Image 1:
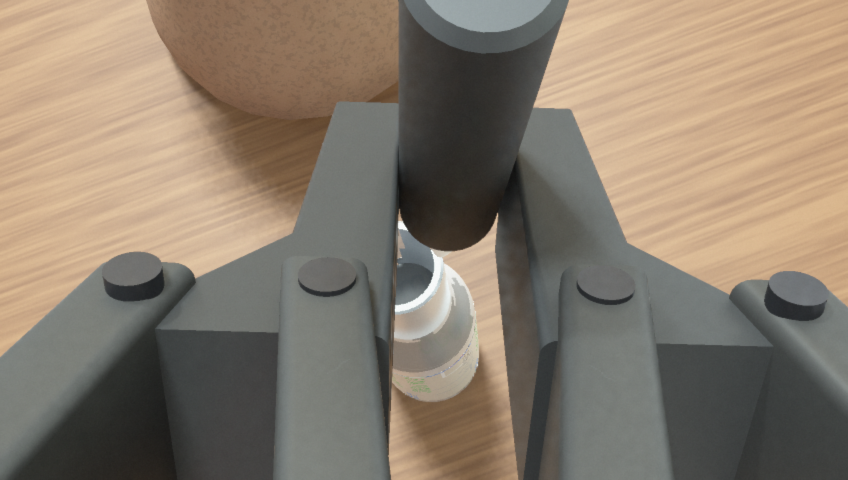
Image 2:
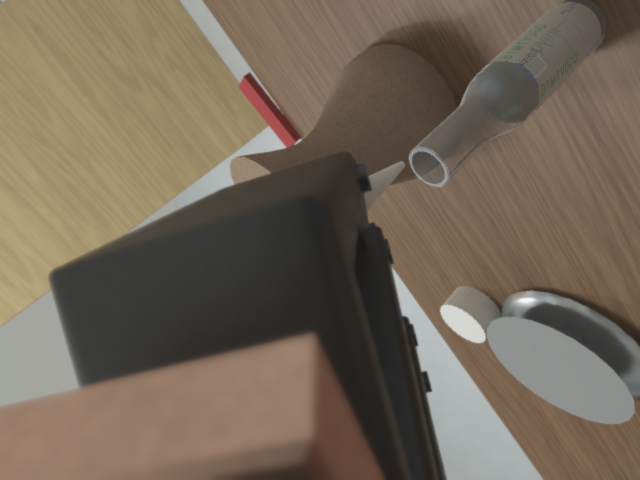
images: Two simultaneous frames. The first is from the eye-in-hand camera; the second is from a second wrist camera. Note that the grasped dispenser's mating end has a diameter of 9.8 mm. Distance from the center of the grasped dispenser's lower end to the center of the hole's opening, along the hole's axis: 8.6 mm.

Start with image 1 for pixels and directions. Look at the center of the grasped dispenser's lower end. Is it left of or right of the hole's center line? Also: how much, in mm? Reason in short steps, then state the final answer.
Tip at (440, 250), hole at (395, 266)
Gap along the axis ≈ 8.6 mm
Pushed straight in, it lands at (443, 265)
Its miss has a component of 48.7 px right
Scale that way ≈ 6.73 px/mm
Offset = 48.7 / 6.73 = 7.2 mm
So: Right, 7.2 mm

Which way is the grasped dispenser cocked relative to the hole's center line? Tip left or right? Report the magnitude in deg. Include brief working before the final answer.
Tip at (440, 250)
50 mm back along its center line: (462, 118)
If it were straight, that would be at (412, 116)
The difference has a component of 49.6 px right
At about 10.88 px/mm, that's 49.6 / 10.88 = 4.6 mm
Its rear end leans asin(4.6 / 50) = 5° that way, so its tip points left
So: Left, 5°

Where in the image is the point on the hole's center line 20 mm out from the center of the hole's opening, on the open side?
(380, 230)

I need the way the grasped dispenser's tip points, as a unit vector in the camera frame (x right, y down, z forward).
[-0.02, 0.25, 0.97]

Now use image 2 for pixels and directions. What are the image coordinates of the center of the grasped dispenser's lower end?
(402, 164)

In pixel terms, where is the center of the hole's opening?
(427, 168)

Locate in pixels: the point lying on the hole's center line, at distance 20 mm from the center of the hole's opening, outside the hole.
(384, 209)

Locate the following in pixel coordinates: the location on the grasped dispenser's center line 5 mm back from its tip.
(390, 173)

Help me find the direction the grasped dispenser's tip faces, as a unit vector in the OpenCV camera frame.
[0.72, -0.56, 0.41]

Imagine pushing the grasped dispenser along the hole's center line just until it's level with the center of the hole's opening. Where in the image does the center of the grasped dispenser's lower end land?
(420, 147)

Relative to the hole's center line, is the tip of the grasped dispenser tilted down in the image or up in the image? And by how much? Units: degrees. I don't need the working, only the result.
Down, 4°
